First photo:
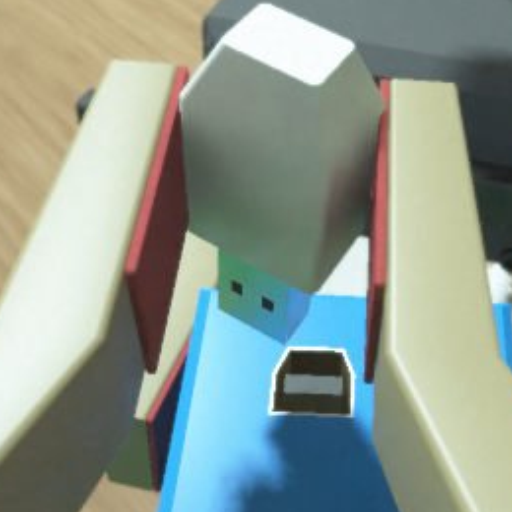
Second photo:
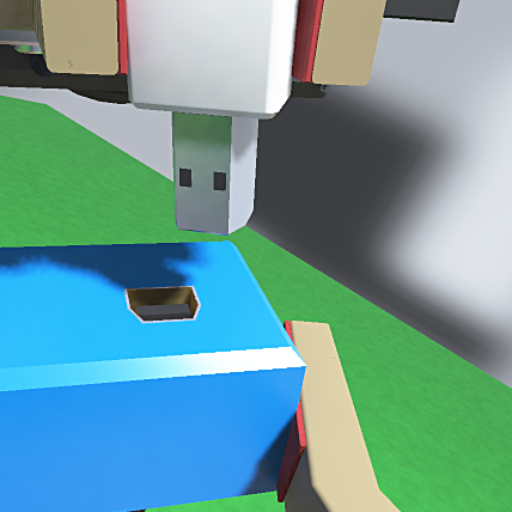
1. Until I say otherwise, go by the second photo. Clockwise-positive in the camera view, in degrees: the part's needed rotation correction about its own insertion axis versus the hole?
-27°
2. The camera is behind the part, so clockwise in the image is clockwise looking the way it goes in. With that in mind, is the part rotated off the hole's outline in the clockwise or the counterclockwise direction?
It's rotated off in the clockwise direction.
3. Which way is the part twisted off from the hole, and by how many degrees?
Clockwise, 27°
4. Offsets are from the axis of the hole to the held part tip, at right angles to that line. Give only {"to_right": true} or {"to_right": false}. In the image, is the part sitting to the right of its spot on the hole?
{"to_right": true}
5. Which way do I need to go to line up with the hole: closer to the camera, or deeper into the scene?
Deeper into the scene.
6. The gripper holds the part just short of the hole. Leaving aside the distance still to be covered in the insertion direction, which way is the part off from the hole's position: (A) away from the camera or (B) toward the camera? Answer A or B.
B
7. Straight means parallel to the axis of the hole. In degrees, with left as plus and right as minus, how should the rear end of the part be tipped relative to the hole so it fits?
-3°
